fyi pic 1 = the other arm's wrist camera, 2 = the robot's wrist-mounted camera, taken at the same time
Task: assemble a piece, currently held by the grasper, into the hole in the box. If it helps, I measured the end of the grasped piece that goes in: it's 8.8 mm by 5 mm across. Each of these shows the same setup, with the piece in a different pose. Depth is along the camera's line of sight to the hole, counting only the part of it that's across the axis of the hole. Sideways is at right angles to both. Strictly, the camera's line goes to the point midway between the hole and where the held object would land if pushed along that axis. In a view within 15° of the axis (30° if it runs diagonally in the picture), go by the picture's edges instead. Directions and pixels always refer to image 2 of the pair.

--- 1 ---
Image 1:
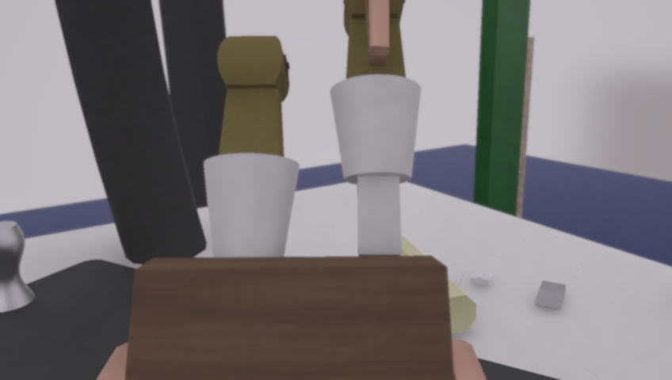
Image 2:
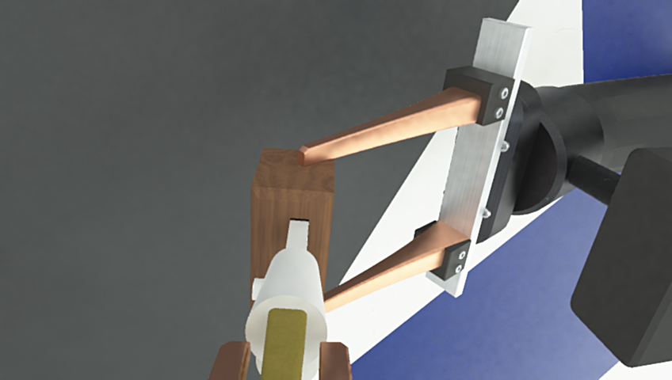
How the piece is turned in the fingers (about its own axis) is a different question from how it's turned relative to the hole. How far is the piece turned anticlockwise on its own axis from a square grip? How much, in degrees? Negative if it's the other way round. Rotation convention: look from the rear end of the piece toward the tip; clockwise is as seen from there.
-5
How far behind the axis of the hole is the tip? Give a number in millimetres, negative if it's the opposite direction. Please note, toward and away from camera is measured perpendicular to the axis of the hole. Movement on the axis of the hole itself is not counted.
0.0
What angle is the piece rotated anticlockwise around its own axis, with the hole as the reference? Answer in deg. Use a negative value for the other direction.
0
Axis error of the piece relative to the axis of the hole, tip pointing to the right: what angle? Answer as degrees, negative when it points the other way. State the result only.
0
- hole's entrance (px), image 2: (298, 232)

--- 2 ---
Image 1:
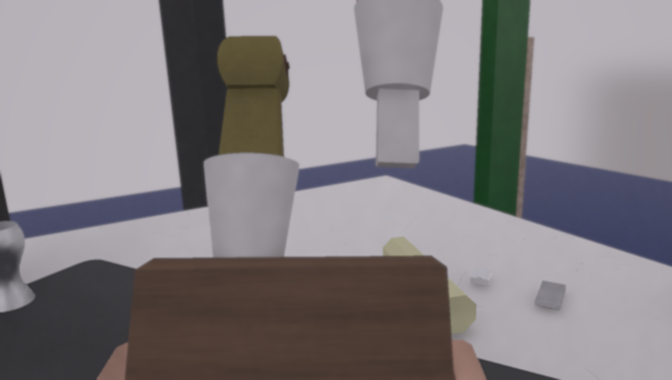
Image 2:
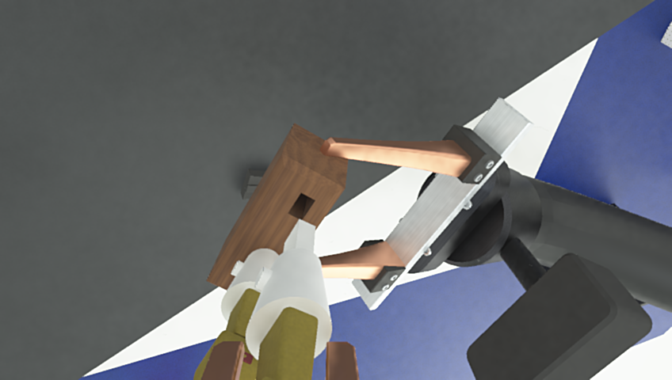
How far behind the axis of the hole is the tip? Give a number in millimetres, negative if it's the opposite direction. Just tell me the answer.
-4.0
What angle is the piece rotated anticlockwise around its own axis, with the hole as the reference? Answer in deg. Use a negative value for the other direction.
1
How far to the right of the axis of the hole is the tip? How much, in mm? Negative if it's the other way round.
1.5
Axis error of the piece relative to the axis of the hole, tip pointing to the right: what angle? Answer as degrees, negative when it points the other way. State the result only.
-4
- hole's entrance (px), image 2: (301, 206)

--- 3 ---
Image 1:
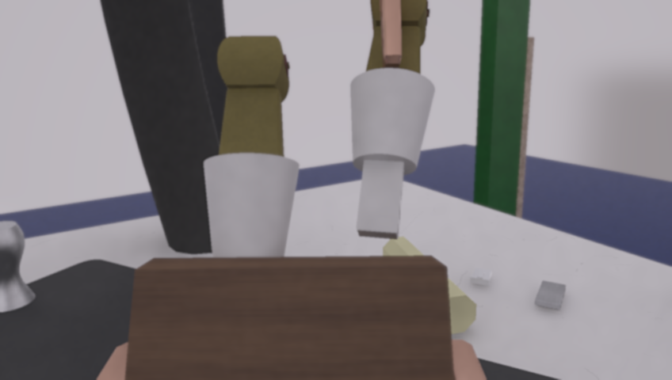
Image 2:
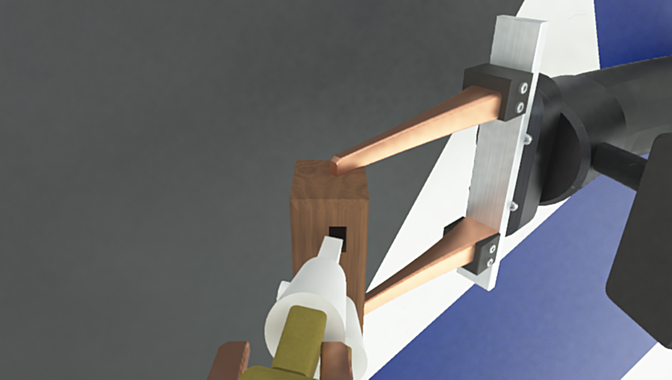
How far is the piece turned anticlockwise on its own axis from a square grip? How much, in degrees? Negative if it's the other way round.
-9
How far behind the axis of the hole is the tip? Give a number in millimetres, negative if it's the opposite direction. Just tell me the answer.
0.2
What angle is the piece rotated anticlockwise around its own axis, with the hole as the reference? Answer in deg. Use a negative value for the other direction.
-8
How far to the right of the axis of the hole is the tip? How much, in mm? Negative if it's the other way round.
-1.7
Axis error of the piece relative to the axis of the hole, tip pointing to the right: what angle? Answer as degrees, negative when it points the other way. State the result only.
8
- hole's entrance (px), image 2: (337, 239)

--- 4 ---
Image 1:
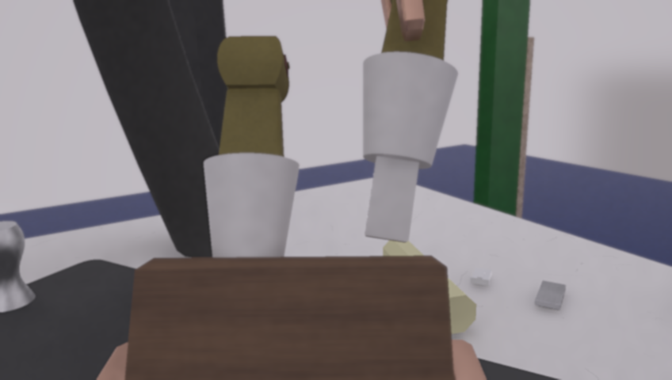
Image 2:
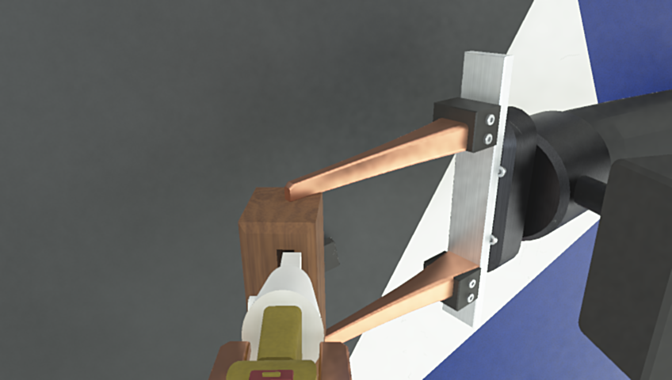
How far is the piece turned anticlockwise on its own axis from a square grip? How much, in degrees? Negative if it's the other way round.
0
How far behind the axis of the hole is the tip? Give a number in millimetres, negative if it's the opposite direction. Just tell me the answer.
-1.7
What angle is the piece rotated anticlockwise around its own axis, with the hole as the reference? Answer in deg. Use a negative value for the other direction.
-1
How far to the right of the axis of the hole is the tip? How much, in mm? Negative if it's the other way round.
2.0
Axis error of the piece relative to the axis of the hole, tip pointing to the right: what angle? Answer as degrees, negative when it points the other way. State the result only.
-2
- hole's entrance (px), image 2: (286, 263)

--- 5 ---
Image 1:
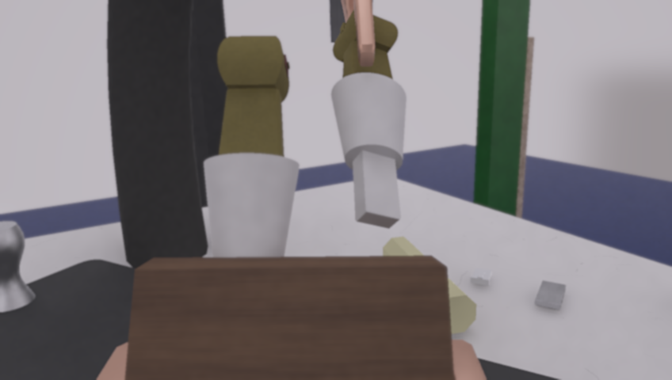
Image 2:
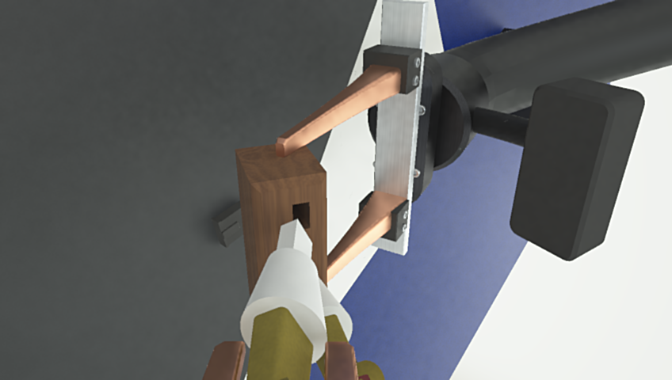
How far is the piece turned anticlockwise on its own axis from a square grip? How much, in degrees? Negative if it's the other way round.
26
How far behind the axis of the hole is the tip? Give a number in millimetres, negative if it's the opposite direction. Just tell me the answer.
-1.6
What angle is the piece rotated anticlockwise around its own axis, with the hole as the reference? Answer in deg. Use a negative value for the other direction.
26
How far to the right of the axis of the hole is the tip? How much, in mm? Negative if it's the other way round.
-3.4
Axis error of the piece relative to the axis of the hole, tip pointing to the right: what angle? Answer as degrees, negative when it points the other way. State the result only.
18
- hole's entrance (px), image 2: (301, 216)
